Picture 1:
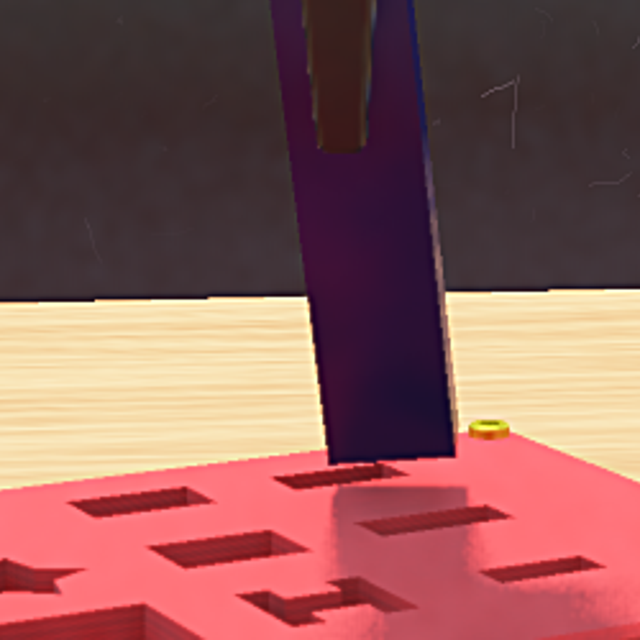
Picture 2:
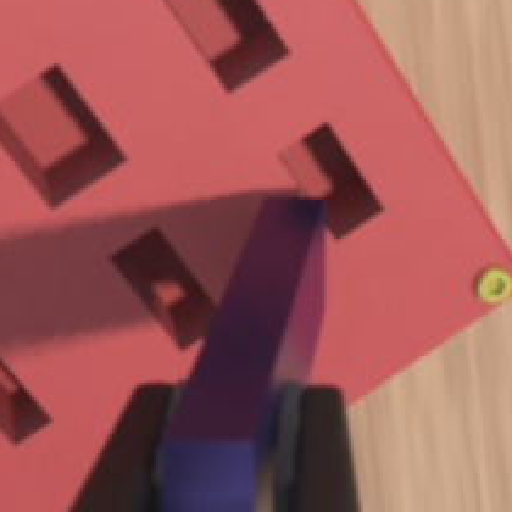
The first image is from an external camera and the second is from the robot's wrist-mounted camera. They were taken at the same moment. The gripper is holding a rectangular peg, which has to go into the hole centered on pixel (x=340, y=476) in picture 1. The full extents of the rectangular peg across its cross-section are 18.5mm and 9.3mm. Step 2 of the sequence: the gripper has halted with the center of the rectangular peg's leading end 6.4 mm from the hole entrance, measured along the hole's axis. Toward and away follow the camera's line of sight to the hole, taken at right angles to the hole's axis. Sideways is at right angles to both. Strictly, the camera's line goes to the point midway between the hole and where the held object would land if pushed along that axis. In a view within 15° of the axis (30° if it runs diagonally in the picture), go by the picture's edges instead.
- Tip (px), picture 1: [394, 444]
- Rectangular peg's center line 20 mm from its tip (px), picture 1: [380, 323]
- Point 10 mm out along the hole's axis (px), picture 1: [339, 409]
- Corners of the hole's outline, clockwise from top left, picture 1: [268, 477], [382, 462], [411, 475], [295, 490]
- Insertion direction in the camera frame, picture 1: [0.00, 1.00, 0.08]
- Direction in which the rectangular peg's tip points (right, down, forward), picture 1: [0.08, 0.92, 0.39]
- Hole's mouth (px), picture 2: [331, 182]
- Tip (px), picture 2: [295, 253]
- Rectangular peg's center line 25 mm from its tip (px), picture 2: [274, 317]
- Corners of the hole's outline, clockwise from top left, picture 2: [276, 154], [327, 120], [385, 209], [336, 242]
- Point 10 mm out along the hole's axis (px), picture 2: [347, 206]
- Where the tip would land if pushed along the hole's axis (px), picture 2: [287, 236]
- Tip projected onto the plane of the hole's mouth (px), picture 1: [394, 488]

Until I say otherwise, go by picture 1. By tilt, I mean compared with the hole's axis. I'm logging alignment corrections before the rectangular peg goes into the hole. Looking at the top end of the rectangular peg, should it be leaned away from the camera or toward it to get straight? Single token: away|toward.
away

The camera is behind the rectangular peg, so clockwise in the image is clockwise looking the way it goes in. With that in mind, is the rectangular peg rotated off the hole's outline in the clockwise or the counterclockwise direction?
It's rotated off in the clockwise direction.

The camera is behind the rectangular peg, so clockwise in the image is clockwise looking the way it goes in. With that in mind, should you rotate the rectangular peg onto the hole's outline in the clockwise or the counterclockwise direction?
Rotate it in the counterclockwise direction.

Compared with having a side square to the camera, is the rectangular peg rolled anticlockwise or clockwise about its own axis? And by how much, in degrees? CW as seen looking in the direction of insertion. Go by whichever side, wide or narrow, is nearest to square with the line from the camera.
7 degrees clockwise

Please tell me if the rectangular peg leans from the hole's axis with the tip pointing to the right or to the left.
Right

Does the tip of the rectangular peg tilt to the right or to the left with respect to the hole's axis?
Right

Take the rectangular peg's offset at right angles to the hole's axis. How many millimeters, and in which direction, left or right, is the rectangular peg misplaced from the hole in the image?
7.9 mm, right

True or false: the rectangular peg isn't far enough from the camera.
True

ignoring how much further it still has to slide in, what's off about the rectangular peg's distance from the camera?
it's too close
